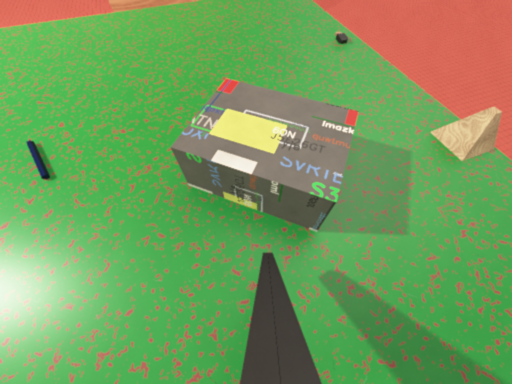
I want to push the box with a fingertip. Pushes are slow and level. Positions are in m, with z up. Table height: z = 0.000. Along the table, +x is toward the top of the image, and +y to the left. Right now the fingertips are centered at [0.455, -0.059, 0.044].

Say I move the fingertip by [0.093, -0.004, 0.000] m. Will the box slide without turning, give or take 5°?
Yes

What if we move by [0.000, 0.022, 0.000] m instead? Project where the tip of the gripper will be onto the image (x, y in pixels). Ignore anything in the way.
[240, 257]

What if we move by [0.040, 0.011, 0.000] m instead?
[254, 213]

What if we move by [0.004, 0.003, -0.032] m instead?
[262, 262]
